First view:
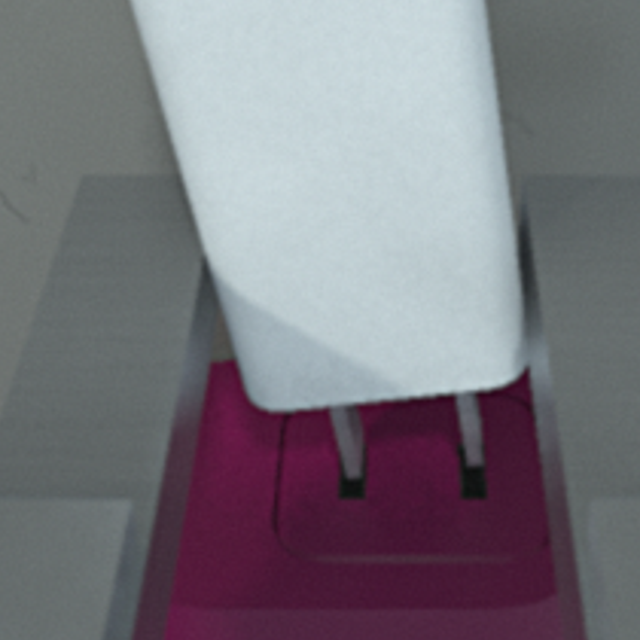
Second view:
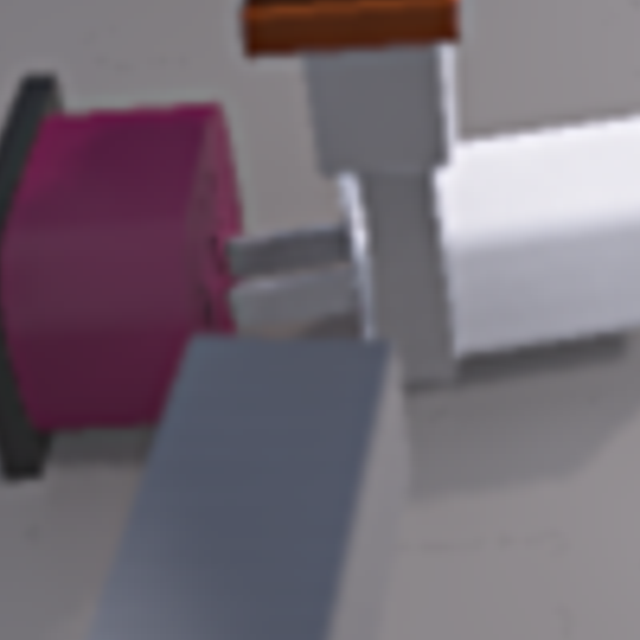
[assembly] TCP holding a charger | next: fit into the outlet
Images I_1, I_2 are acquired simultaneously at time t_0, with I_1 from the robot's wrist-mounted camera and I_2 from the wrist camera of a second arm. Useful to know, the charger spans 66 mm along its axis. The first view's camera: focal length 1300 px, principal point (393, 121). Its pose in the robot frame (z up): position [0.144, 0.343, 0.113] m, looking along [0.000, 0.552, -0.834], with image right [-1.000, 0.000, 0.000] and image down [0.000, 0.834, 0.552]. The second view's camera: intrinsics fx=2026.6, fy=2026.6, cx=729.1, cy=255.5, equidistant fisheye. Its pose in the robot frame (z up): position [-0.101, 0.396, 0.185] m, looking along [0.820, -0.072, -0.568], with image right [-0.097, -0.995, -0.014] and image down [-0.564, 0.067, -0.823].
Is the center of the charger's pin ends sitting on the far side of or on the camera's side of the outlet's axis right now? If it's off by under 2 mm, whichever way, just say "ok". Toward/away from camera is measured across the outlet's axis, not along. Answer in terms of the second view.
ok

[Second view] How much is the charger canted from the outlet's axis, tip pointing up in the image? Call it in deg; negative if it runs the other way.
-5

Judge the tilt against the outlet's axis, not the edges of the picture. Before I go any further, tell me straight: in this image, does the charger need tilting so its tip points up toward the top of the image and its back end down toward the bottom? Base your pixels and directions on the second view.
Yes

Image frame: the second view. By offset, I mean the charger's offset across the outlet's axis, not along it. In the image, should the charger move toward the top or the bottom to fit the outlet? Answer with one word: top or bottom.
top

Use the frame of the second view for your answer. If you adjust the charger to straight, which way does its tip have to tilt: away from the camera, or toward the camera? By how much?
Away from the camera, 7 degrees

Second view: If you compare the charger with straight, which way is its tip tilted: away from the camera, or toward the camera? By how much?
Toward the camera, 7 degrees

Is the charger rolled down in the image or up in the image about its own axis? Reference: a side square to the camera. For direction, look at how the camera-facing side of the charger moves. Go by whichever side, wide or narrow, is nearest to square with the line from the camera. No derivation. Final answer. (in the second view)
down
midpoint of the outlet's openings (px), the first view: (412, 470)
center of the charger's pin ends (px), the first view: (414, 450)
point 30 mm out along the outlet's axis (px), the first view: (415, 250)
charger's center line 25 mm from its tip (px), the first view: (377, 270)
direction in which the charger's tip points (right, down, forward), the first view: [0.15, 0.83, 0.54]
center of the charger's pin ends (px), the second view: (228, 284)
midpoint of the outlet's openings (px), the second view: (212, 280)
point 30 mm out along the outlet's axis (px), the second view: (414, 266)
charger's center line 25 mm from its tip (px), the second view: (396, 258)
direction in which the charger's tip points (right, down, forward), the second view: [-0.97, 0.15, -0.19]
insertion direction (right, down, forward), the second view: [-1.00, 0.07, -0.07]
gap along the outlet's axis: 2.3 mm
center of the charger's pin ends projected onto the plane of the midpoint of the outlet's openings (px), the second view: (213, 285)
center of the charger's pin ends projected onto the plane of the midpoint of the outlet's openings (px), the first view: (414, 465)
